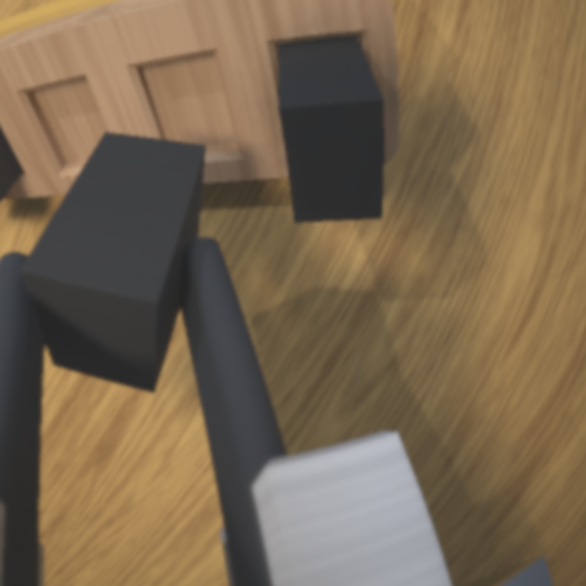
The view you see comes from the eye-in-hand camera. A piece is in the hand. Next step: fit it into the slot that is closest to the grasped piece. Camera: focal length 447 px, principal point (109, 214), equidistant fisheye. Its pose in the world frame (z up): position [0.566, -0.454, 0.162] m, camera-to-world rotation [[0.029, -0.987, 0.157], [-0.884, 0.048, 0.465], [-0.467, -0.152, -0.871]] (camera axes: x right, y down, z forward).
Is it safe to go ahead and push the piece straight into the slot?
Not yet. Twist the piece 17° anticlockwise, as seen from its tail end. Then push it straight in.

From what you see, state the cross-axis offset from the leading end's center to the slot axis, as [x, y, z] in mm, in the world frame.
[-0.1, 0.0, -0.1]

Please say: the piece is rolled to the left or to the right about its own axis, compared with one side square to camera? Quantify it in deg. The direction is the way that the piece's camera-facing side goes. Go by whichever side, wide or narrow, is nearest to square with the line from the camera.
Left, 17°

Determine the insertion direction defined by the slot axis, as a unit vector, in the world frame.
[0.76, 0.00, -0.64]

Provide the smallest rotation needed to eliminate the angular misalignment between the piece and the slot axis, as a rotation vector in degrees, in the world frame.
[0, 0, 0]

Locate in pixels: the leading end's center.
(155, 194)

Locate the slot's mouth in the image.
(187, 112)

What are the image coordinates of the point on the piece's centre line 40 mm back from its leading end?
(98, 332)

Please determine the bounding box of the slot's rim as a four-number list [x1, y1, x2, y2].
[133, 55, 237, 161]

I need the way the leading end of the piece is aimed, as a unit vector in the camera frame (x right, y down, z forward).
[0.32, -0.66, 0.68]

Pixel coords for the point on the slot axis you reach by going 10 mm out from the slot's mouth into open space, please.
(181, 128)

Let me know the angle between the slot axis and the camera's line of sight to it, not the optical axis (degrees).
31°

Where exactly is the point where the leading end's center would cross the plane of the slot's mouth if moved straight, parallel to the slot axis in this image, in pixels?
(187, 112)
